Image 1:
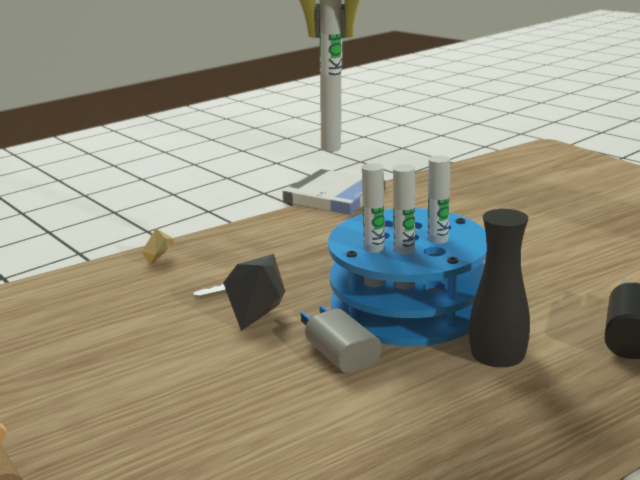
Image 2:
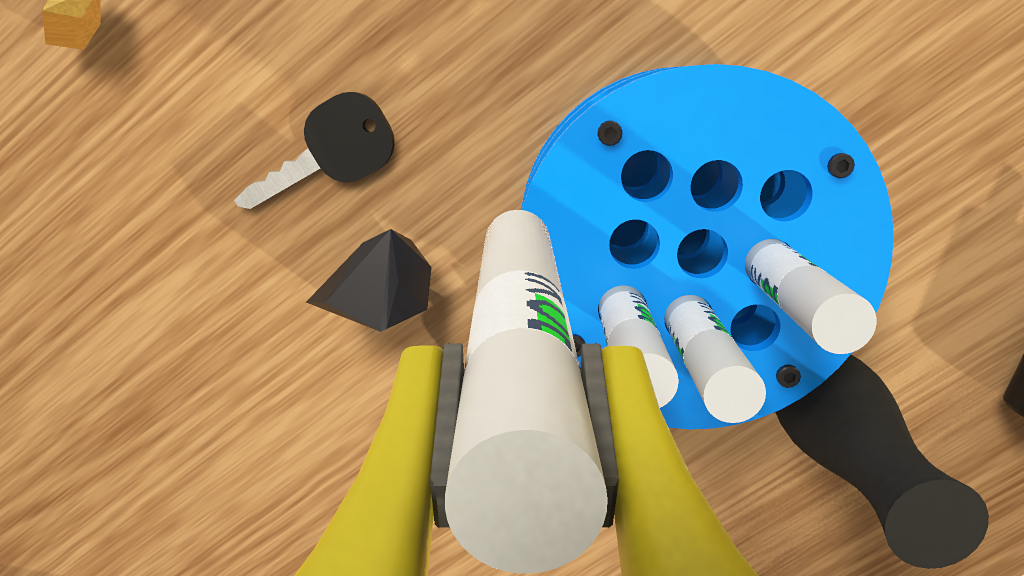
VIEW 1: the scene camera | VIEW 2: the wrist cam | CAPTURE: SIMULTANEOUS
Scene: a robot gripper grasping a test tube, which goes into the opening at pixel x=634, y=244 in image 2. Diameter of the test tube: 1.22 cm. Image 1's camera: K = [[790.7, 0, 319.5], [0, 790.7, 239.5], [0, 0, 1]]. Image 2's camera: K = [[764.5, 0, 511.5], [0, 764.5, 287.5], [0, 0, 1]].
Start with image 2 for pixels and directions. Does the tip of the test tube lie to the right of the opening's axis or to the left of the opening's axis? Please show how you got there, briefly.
Leading end at (517, 240), opening at (634, 244)
Gap along the axis ≈ 51.0 mm
Pushed straight in, it lands at (524, 199)
Its miss has a component of 111.3 px to the left
Scale that way ≈ 3.95 px/mm
Offset = 111.3 / 3.95 = 28.2 mm
Answer: Left

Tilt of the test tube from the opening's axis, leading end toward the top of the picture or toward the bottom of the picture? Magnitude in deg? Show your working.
Leading end at (517, 240)
50 mm back along its center line: (520, 328)
If it were straight, that would be at (504, 323)
The difference has a component of 4.6 px toward the bottom of the picture
At about 7.59 px/mm, that's 4.6 / 7.59 = 0.6 mm
Its rear end leans asin(0.6 / 50) = 1° that way, so its leading end points toward the top of the picture
Answer: Up, 1°

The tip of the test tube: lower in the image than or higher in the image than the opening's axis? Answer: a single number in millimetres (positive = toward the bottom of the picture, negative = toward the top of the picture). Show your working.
Leading end at (517, 240), opening at (634, 244)
Gap along the axis ≈ 51.0 mm
Pushed straight in, it lands at (524, 199)
Its miss has a component of 44.3 px toward the top of the picture
Scale that way ≈ 3.89 px/mm
Offset = 44.3 / 3.89 = 11.4 mm
Answer: -11.4
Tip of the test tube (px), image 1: (330, 148)
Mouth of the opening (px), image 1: (379, 235)
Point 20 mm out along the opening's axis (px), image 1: (378, 204)
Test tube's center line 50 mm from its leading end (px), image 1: (330, 64)
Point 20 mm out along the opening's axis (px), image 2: (644, 262)
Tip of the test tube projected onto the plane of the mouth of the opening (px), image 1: (334, 228)

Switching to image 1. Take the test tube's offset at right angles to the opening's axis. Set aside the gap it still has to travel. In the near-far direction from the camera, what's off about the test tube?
It's too far from the camera.

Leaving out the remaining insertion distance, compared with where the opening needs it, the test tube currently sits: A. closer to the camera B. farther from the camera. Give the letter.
B
